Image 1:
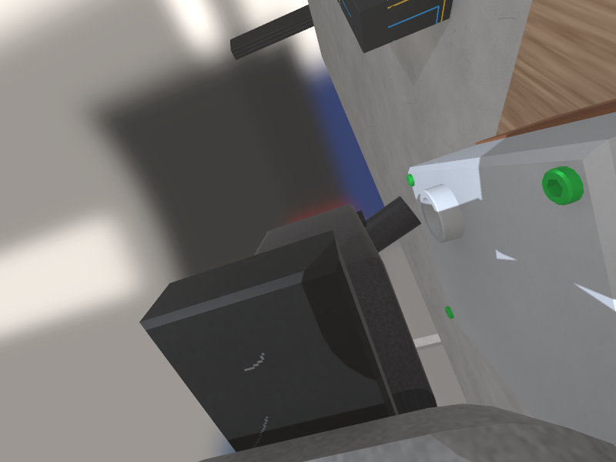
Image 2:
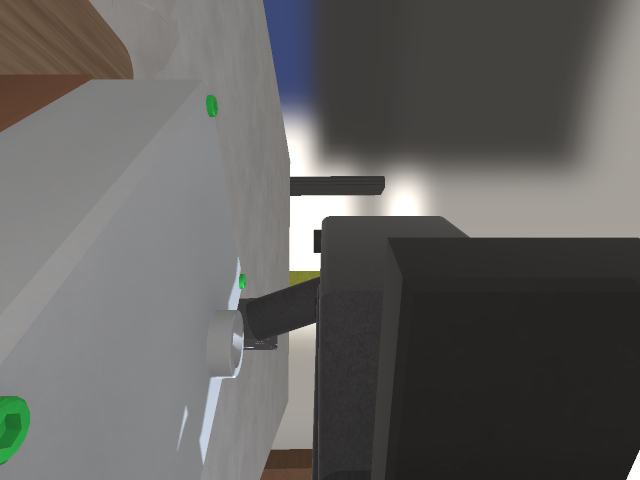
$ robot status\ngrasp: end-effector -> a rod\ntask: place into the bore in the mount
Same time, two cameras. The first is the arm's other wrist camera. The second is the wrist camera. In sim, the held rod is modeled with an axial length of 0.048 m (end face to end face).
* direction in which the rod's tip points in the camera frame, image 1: [0.76, -0.59, -0.28]
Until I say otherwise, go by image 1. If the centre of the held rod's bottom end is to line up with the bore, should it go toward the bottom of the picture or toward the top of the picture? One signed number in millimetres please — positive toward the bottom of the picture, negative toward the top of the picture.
4.5
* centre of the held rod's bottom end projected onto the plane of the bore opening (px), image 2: (244, 320)
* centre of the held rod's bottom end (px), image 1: (410, 209)
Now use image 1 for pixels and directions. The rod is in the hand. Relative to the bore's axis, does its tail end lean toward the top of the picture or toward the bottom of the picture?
down
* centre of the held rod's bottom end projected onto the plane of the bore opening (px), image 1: (420, 206)
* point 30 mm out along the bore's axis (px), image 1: (345, 242)
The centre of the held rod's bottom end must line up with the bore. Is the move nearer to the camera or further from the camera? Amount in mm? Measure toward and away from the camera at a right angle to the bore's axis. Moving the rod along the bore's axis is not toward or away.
nearer, 9.5 mm
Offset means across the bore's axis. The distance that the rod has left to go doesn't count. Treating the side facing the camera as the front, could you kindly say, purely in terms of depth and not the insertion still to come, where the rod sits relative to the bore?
Behind it
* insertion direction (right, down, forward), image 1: [0.94, -0.31, -0.15]
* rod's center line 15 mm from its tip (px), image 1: (377, 232)
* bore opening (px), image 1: (430, 216)
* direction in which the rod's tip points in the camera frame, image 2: [-0.94, 0.34, 0.10]
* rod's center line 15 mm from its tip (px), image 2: (299, 305)
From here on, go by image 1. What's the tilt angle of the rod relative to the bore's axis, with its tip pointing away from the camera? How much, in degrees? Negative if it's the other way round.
-10
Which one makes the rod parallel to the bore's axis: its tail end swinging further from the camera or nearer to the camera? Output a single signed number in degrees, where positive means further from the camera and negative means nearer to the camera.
-10
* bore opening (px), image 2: (237, 343)
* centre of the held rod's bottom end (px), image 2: (255, 320)
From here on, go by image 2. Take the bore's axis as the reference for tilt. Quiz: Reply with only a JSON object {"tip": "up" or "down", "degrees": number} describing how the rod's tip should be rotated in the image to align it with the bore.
{"tip": "up", "degrees": 17}
